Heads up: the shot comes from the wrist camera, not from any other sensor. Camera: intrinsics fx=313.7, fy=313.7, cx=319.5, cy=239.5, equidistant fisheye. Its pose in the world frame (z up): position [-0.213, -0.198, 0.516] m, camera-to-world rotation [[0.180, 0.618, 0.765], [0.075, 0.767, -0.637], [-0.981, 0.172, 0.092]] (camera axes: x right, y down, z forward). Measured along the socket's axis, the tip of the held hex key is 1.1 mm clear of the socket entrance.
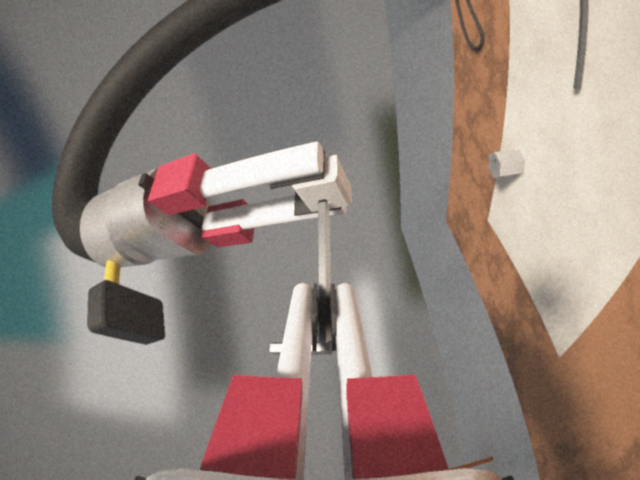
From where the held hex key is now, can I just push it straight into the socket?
Yes. It's lined up and straight, so guide it straight in.

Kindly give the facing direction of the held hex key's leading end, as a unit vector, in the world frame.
[-0.24, -0.96, -0.12]

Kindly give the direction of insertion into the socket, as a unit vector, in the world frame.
[-0.24, -0.96, -0.12]

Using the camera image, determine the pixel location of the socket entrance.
(323, 202)

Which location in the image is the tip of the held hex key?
(323, 204)

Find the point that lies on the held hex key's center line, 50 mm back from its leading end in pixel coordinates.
(324, 284)

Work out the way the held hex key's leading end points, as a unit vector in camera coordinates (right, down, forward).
[0.00, -0.91, 0.42]

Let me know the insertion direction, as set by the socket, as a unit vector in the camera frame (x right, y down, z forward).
[0.00, -0.91, 0.42]

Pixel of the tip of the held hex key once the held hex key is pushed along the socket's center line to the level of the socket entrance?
(323, 202)
